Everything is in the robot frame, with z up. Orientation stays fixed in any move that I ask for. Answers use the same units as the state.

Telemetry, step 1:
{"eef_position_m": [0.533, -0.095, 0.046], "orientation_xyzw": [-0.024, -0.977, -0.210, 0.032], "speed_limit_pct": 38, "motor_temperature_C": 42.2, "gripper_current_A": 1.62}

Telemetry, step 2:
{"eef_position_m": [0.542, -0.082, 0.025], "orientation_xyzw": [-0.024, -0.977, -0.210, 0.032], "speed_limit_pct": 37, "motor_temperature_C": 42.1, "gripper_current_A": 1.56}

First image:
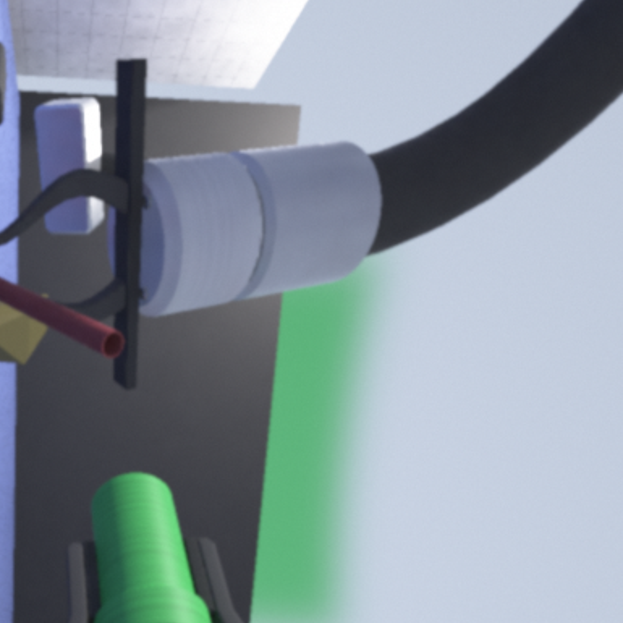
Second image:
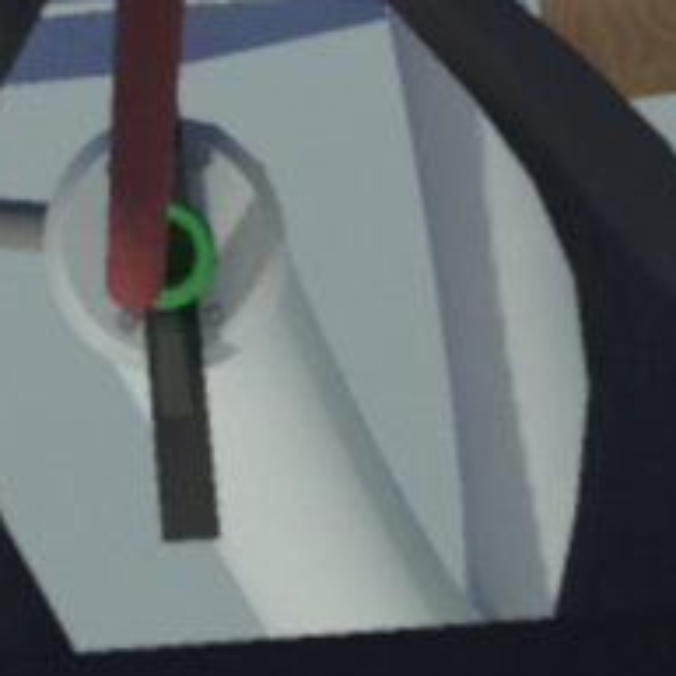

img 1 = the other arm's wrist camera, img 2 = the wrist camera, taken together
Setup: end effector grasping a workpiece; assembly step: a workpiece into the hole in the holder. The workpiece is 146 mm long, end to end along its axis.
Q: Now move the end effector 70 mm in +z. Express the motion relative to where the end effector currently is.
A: [0.000, 0.000, 0.070]
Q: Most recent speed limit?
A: 37%
